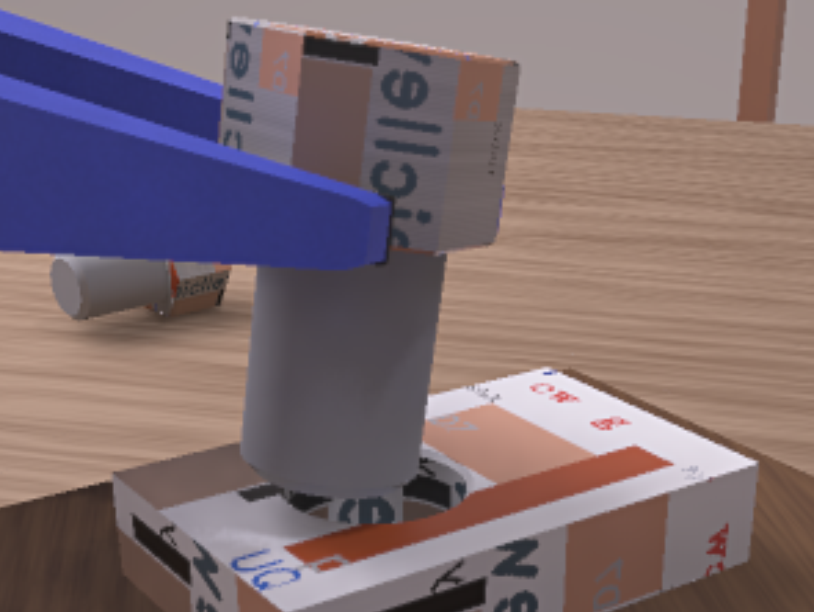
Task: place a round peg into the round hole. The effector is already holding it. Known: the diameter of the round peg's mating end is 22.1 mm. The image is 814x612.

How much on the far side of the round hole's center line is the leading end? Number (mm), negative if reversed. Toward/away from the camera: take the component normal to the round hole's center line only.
-6.1
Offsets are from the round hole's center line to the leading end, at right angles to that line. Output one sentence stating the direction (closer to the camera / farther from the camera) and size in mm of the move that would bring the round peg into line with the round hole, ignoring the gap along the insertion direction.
Move it 6.1 mm farther from the camera.
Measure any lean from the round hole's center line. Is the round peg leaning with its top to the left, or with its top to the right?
Top to the right
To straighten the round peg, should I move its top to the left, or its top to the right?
Top to the left
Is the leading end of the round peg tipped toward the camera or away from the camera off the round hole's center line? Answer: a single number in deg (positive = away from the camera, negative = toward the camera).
-7
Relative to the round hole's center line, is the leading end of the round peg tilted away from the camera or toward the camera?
Toward
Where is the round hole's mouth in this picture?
(375, 481)
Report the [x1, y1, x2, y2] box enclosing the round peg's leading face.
[255, 453, 399, 498]
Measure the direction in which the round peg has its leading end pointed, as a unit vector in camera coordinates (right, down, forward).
[-0.15, 0.93, 0.34]
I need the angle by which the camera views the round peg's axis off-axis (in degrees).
73 degrees
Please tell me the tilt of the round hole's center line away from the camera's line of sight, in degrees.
66 degrees
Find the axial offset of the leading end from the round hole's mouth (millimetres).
3.8 mm
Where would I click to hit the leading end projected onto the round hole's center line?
(375, 454)
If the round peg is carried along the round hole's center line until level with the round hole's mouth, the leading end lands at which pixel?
(329, 502)
